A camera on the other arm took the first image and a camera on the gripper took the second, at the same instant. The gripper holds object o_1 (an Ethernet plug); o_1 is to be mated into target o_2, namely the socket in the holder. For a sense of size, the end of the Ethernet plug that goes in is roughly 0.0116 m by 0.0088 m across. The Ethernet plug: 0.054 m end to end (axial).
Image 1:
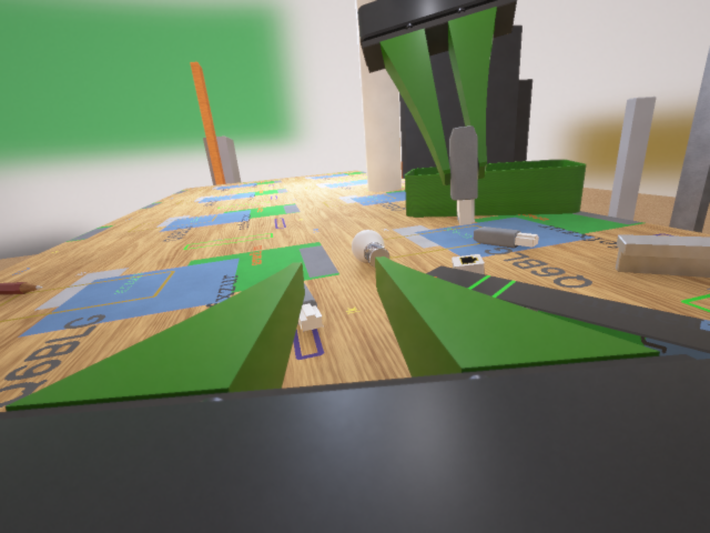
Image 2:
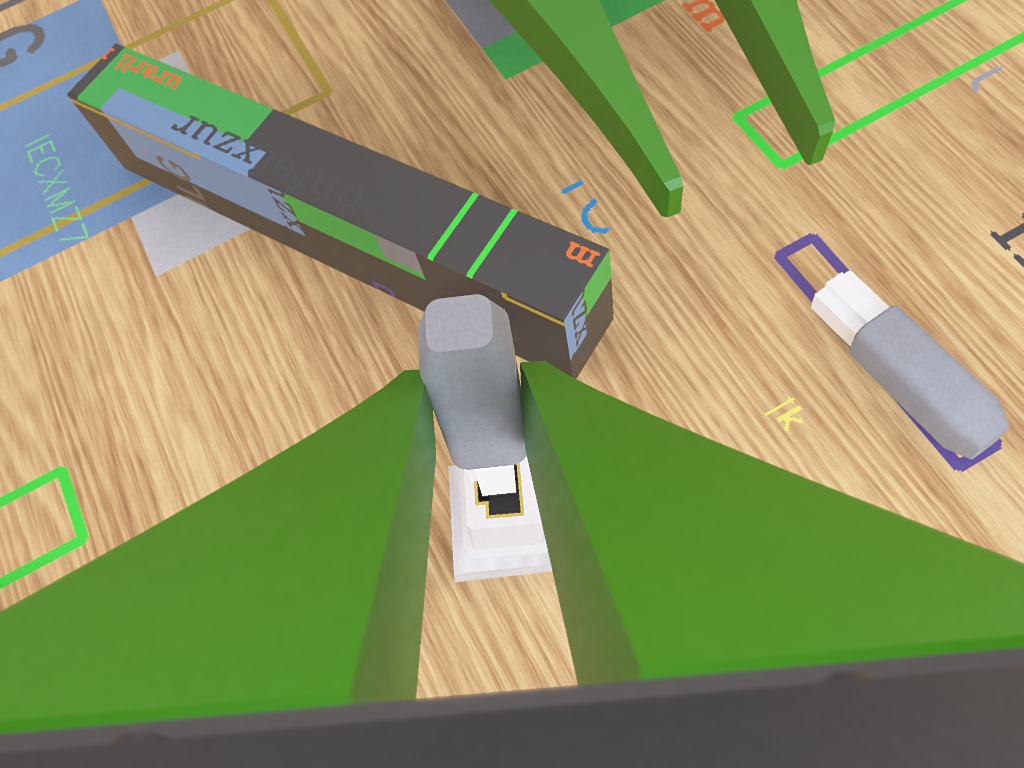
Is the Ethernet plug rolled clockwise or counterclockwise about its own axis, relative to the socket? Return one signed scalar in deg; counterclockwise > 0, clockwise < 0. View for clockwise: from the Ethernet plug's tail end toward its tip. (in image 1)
0
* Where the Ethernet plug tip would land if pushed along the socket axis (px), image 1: x=467, y=258
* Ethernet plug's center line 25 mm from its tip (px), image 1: x=463, y=180
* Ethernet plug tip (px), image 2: x=497, y=467
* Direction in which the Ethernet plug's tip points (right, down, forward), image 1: [0.13, 0.92, 0.36]
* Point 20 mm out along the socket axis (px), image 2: x=499, y=454
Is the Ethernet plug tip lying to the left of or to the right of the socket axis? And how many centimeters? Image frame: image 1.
0.0 cm
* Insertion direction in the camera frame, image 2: [0.02, 0.45, 0.89]
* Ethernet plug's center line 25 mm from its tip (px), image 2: x=482, y=410
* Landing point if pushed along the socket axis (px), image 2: x=501, y=505
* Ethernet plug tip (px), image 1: x=464, y=222
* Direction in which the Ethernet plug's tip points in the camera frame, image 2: [0.09, 0.48, 0.87]
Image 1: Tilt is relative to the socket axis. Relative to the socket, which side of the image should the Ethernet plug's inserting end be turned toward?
Right
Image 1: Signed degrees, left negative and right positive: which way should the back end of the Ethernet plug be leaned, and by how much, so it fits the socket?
-4°
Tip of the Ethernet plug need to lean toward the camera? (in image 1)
Yes
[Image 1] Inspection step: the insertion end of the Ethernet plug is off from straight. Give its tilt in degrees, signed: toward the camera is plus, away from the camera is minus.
-2°
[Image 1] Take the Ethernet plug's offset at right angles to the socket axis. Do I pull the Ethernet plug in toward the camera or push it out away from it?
Pull it in toward the camera, 4 mm.
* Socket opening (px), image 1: x=467, y=260
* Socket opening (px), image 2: x=503, y=488
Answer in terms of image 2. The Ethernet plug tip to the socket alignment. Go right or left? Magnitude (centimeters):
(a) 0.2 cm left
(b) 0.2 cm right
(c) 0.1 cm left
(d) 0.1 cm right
d
